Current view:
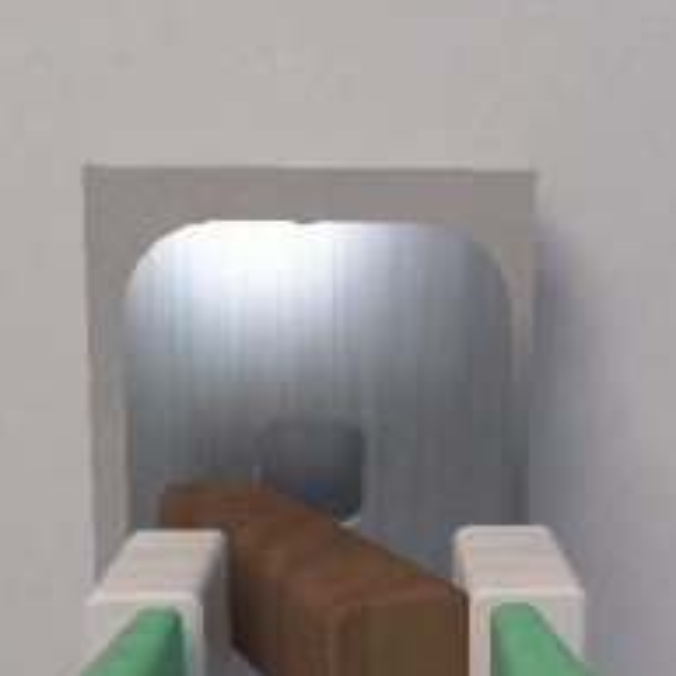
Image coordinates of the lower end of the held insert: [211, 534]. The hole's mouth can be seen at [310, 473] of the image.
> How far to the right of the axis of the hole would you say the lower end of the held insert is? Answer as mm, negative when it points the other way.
-11

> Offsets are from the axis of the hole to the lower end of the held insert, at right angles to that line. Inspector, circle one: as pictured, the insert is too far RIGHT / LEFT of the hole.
Left

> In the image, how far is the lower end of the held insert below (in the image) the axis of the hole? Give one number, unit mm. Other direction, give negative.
2

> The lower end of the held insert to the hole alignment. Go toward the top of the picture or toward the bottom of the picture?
Up

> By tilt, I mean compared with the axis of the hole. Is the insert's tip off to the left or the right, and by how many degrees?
The left, 18°

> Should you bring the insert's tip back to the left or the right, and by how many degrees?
The right, 18°
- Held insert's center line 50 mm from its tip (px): [401, 667]
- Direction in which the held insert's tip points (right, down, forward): [-0.38, -0.19, 0.91]

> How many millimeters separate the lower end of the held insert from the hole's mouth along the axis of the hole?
Unclear when looking along the axis: probably 17 to 36 mm. A look from the side would settle it.
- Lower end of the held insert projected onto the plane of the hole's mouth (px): [217, 494]
